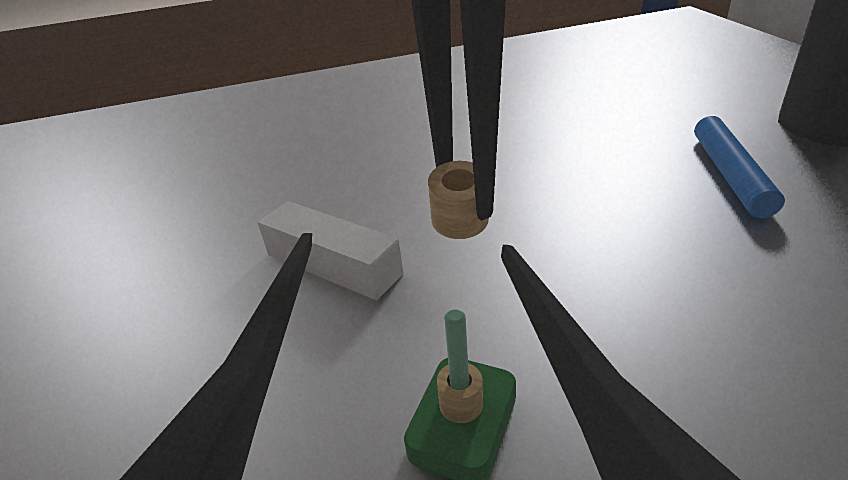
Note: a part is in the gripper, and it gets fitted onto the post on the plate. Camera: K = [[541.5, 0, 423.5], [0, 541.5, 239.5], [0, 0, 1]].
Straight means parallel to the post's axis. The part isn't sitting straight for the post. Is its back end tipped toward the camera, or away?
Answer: Toward

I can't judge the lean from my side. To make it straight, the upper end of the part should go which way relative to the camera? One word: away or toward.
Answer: away

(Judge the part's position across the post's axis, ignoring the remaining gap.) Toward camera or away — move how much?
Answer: 2.0 mm toward the camera.

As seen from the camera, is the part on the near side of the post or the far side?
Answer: far

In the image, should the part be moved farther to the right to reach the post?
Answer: No

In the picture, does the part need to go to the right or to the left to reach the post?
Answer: It needs to go to the left.
